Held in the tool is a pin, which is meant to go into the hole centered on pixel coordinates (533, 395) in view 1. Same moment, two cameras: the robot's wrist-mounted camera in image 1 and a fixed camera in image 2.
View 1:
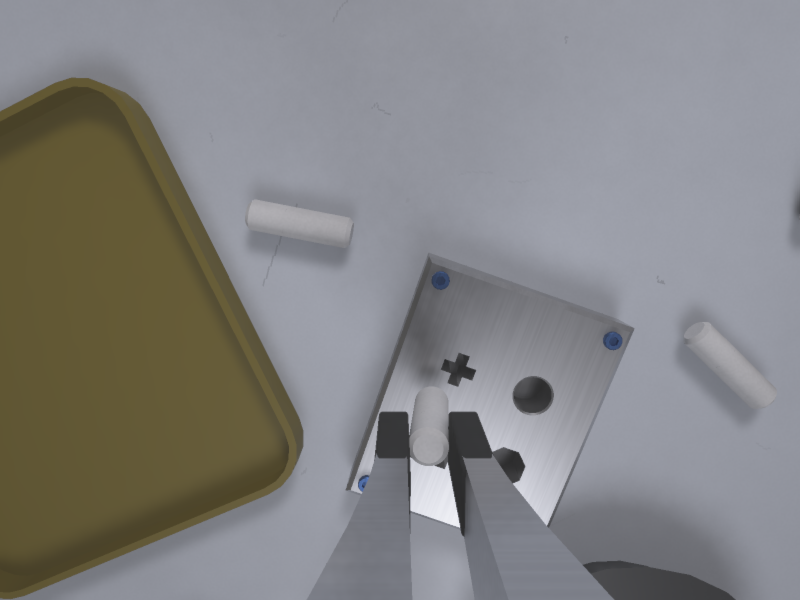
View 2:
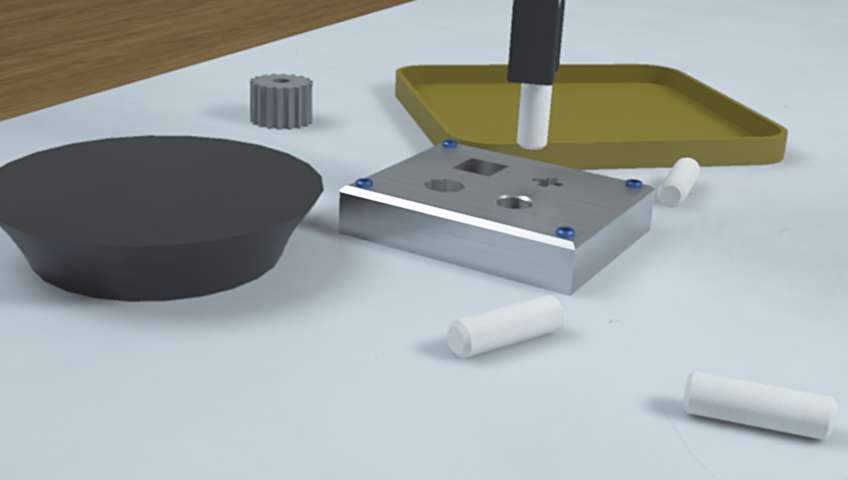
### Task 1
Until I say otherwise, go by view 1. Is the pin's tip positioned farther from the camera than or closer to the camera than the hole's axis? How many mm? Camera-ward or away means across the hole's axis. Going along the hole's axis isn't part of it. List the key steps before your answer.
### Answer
View 1: tip at [431, 401], hole at [533, 395]
View 2: tip at [531, 146], hole at [514, 202]
Let g be the gap along the axis, d the offset away from view 1's camera, and s the offset to the right in view 1
s ≈ -28.8 mm
In view 1 it looks -12.6 mm out along the axis: 0.37 g + 0.91 d + 0.21 s = -12.6
In view 2 it looks 18.4 mm out along the axis: 0.94 g - 0.08 d - 0.32 s = 18.4
Solving: g = 8.9 mm, d = -10.8 mm
Answer: Closer, 10.8 mm
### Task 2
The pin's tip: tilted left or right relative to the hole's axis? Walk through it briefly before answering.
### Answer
Tip at [431, 401]
30 mm back along its center line: [428, 444]
If it were straight, that would be at [434, 444]
The difference has a component of 5.5 px left
At about 4.23 px/mm, that's 5.5 / 4.23 = 1.3 mm
Its tail end leans asin(1.3 / 30) = 2° that way, so its tip points right
Answer: Right
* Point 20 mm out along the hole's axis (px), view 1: [548, 420]
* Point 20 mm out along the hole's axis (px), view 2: [519, 138]
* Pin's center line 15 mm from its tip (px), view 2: [535, 101]
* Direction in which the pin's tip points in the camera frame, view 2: [-0.05, 0.94, 0.33]
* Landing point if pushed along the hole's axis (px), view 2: [529, 172]
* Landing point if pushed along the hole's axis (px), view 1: [431, 391]
